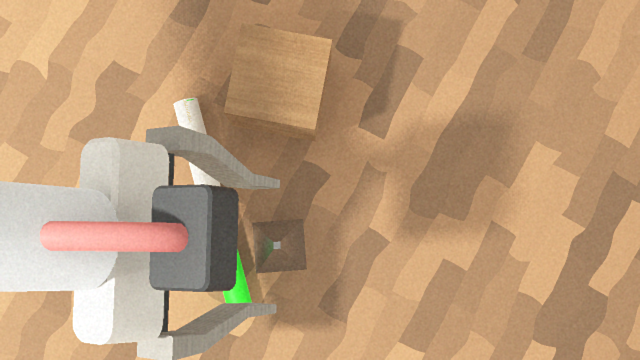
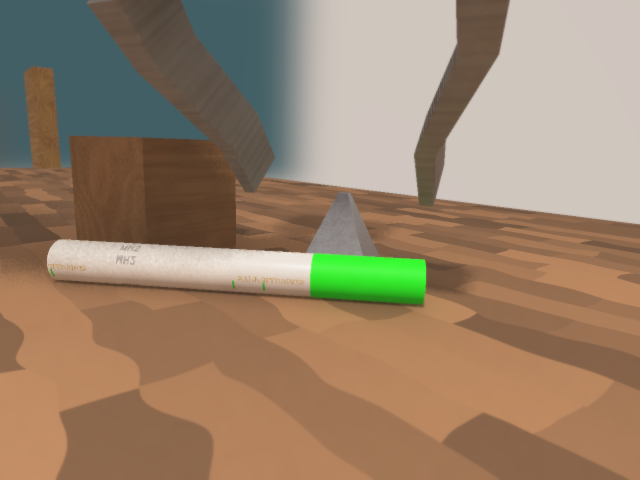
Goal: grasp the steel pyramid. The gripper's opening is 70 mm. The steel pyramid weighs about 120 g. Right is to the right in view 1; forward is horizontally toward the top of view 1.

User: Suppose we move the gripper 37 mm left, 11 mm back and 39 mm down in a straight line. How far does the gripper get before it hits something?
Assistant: About 33 mm
